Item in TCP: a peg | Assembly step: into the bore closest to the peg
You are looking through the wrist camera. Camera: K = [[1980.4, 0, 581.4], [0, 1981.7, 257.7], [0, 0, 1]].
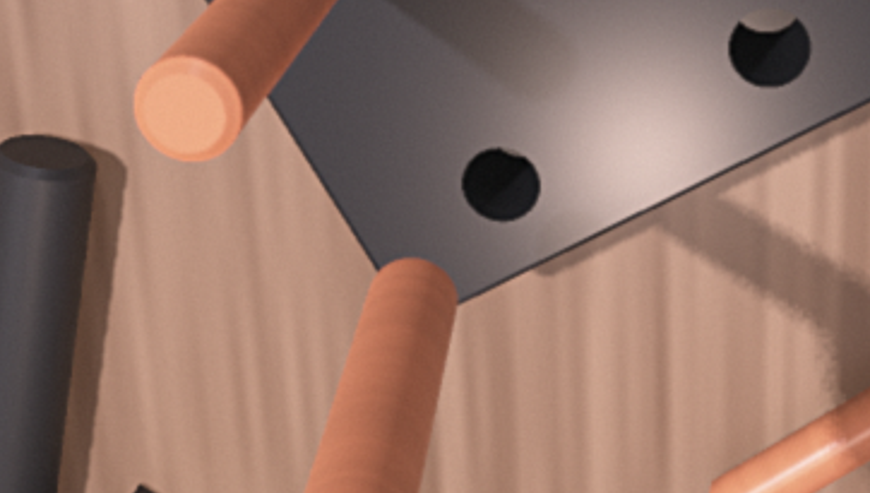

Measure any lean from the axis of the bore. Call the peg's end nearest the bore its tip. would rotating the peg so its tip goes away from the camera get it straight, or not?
no

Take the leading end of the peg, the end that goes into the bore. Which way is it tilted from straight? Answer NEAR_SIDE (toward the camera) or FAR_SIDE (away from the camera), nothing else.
FAR_SIDE

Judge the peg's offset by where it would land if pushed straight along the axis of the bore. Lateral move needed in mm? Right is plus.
3.9 mm

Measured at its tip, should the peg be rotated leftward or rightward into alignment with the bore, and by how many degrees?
Rightward, 3°
